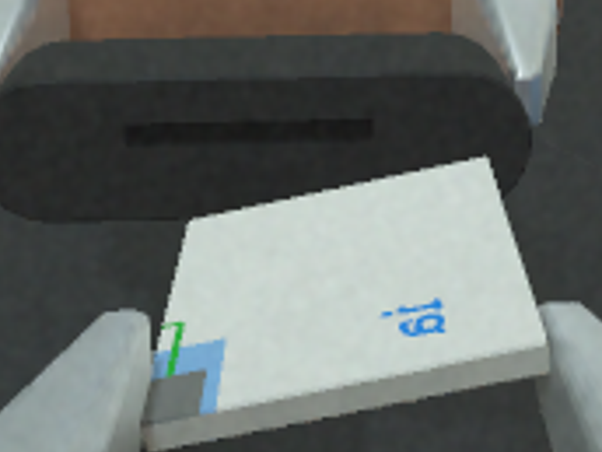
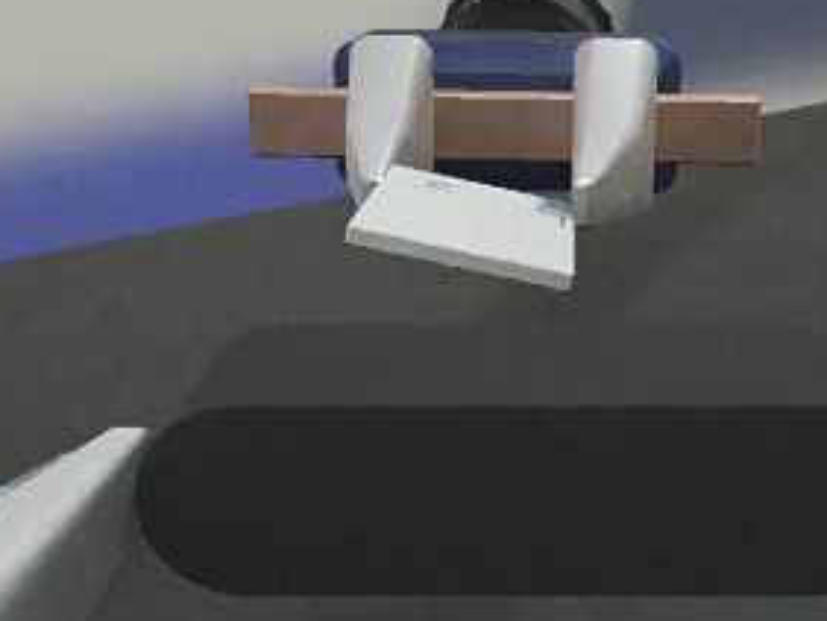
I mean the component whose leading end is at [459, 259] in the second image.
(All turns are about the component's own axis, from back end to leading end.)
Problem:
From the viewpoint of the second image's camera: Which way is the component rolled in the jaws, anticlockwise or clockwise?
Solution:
clockwise
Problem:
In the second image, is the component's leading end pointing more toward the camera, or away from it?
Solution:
toward
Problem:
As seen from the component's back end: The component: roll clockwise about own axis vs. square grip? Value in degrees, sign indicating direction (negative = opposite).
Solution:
-12
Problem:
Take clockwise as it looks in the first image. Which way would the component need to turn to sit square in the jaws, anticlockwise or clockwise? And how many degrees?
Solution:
clockwise, 12°
